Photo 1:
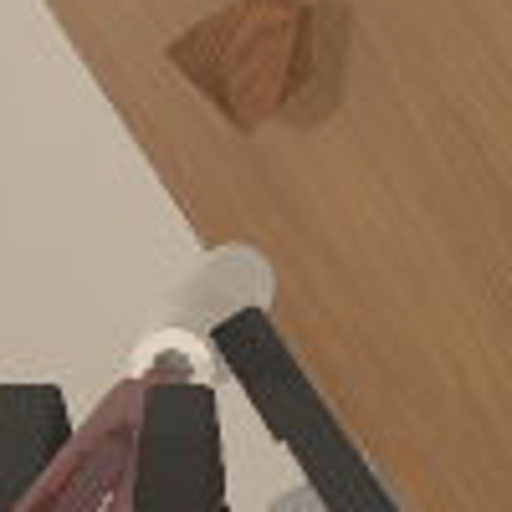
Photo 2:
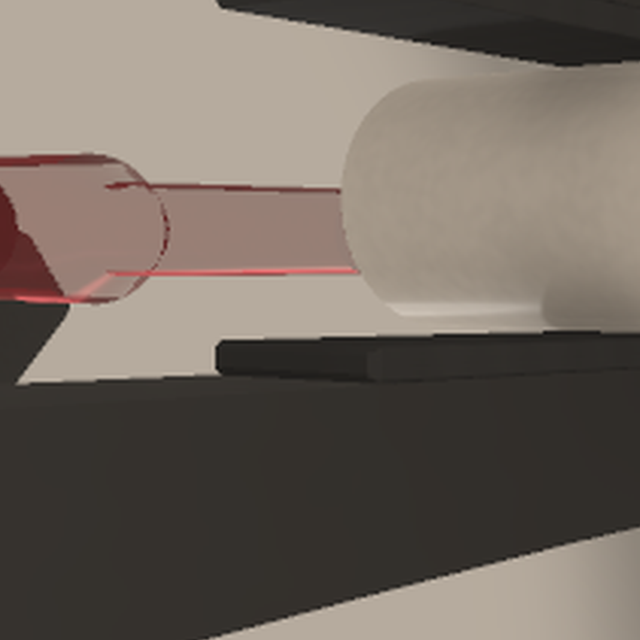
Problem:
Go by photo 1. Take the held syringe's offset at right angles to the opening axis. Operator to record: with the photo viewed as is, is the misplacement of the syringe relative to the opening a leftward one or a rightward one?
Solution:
Leftward
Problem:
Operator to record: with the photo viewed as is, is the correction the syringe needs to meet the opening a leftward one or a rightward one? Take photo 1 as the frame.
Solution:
Rightward
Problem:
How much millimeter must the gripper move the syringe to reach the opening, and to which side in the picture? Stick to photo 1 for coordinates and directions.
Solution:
1 mm to the right
